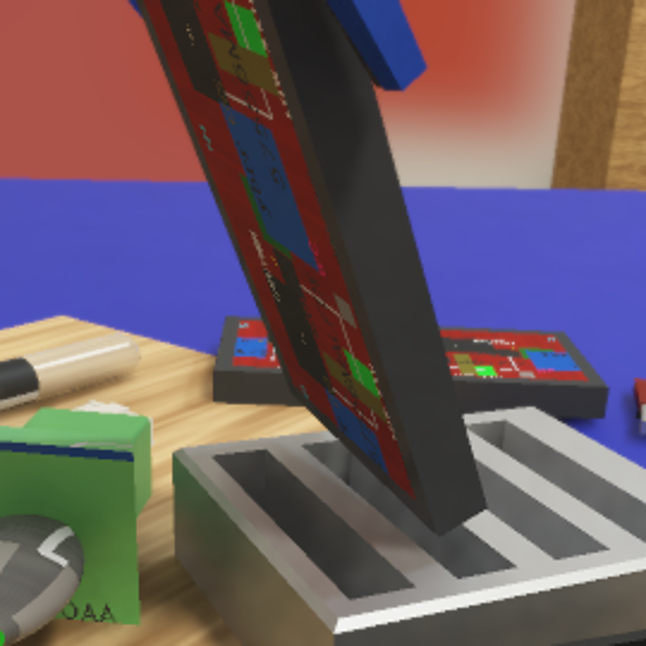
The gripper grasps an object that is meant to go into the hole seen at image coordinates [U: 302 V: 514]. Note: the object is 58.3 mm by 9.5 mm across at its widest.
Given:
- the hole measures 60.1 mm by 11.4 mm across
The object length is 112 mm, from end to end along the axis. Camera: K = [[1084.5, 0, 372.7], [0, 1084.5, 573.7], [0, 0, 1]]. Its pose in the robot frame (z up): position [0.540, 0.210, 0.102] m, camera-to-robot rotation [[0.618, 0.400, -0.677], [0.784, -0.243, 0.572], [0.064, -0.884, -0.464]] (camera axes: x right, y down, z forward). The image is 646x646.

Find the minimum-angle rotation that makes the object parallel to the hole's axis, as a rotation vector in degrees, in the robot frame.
[-25, 0, 0]
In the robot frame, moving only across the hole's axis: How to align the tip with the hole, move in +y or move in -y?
-y
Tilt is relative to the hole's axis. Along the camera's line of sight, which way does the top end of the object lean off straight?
Toward the camera
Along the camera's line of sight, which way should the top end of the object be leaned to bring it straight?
Away from the camera
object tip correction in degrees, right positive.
-19
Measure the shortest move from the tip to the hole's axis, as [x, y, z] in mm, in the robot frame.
[3.5, -19.3, 0.0]
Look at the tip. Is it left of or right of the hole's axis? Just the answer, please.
right
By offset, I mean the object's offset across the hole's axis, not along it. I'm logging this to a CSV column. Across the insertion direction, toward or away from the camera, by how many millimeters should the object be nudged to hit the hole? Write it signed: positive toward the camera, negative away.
14.7
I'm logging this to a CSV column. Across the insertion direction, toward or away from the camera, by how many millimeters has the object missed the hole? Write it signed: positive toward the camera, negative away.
-14.7
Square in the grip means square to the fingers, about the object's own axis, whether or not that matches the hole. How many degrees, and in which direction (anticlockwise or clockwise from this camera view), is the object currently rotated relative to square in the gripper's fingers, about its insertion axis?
3°, clockwise
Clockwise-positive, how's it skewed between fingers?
+3°
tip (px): (380, 447)
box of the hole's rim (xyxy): [210, 449, 416, 600]
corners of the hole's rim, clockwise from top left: (210, 455), (265, 449), (416, 587), (349, 600)
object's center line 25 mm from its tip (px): (339, 329)
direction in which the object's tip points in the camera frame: [0.27, 0.70, 0.66]
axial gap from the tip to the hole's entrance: 7.4 mm
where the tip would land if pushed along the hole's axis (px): (377, 484)
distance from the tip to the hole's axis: 19.6 mm
